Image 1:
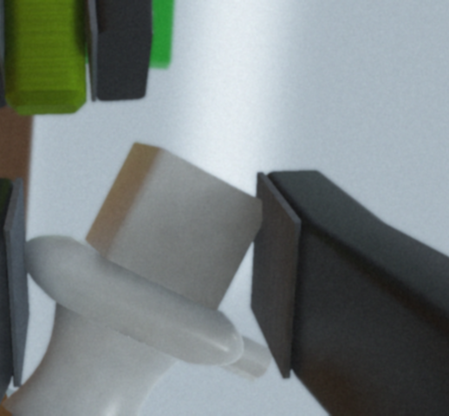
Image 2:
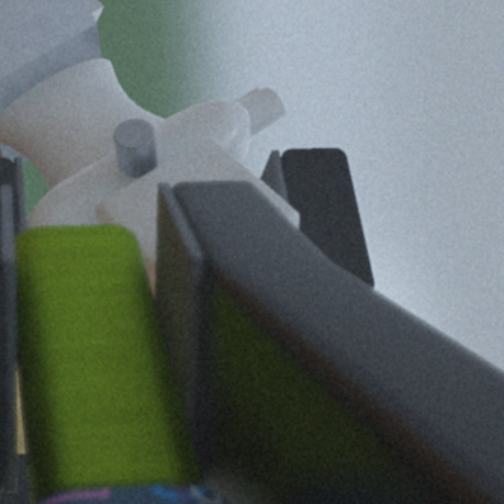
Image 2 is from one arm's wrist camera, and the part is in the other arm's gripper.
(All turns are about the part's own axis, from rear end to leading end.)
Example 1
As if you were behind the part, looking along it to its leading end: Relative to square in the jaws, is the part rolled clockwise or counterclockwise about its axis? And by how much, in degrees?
12 deg clockwise

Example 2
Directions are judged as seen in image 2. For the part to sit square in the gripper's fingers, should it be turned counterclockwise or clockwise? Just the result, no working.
clockwise

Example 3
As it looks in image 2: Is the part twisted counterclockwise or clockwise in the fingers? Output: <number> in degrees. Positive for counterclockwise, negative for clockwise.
12

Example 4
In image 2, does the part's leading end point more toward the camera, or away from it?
toward
